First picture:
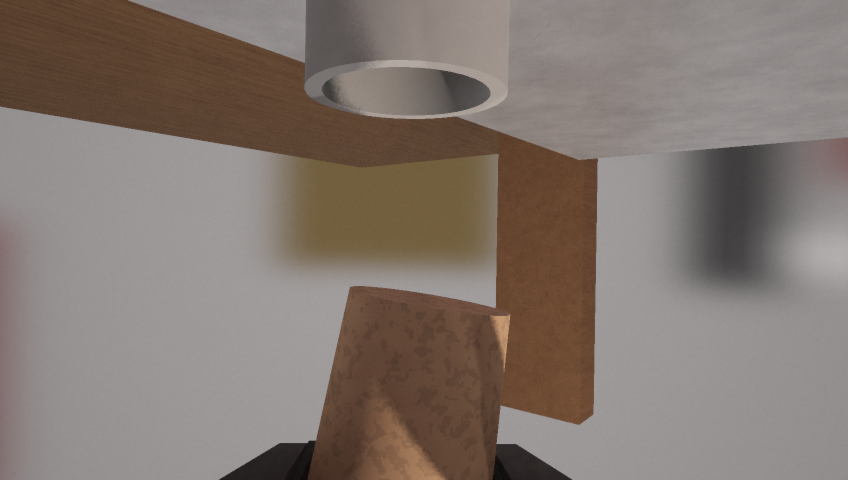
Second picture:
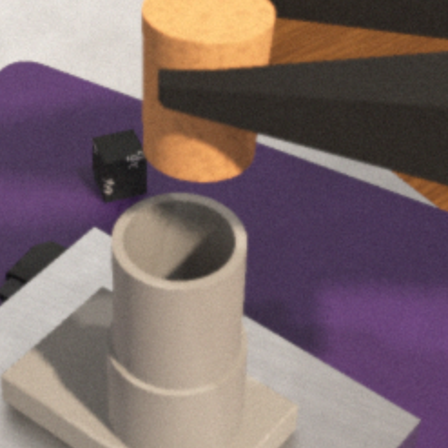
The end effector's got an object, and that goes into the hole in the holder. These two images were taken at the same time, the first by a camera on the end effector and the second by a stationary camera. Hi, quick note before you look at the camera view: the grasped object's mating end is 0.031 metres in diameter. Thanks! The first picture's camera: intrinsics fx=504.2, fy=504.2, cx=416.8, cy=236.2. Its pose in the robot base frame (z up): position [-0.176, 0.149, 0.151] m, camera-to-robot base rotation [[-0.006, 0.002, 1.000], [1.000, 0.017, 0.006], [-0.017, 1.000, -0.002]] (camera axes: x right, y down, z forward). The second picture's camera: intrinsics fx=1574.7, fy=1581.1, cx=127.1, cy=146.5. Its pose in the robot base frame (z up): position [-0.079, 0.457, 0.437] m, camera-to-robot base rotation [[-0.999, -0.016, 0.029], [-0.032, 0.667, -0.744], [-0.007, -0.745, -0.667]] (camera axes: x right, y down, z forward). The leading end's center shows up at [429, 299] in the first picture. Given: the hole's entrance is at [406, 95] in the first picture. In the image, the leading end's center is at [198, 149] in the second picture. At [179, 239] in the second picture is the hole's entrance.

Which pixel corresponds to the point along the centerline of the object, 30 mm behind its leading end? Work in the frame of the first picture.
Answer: [402, 466]
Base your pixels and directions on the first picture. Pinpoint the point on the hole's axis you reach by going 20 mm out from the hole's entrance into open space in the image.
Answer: [404, 200]
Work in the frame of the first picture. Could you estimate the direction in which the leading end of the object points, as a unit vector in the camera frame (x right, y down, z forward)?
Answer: [0.16, -0.99, 0.04]
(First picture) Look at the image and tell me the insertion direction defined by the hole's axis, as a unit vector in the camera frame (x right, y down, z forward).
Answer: [0.02, -1.00, 0.00]
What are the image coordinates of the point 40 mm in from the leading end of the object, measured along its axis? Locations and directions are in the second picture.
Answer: [208, 14]
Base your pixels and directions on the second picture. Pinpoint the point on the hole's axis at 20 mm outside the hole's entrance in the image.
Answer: [180, 187]
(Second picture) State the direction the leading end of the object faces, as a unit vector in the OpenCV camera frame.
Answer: [-0.03, 0.83, 0.55]
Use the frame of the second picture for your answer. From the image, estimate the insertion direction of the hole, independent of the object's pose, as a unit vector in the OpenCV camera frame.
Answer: [0.01, 0.74, 0.67]
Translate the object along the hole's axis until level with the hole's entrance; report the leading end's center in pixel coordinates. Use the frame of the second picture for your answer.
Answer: [195, 252]
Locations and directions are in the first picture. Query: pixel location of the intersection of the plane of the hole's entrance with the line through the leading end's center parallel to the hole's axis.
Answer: [433, 88]
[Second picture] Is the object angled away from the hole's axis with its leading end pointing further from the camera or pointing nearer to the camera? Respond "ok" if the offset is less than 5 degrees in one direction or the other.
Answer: Nearer
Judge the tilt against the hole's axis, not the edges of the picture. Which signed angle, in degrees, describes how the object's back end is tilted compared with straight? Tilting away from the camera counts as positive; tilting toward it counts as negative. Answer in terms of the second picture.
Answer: +8°
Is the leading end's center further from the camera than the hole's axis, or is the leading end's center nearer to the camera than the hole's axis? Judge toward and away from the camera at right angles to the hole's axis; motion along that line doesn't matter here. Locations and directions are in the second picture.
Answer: Nearer
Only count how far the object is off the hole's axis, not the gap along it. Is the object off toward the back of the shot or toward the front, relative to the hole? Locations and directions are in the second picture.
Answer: Toward the front
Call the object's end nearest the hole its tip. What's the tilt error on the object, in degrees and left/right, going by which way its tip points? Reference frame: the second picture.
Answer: 2° left
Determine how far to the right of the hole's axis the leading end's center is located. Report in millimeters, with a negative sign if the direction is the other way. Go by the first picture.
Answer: 4.9
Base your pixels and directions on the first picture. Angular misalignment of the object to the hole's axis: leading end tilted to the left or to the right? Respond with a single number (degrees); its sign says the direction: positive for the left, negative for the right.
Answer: -8
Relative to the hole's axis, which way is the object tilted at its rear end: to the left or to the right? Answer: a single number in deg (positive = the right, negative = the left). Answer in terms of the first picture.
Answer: -8
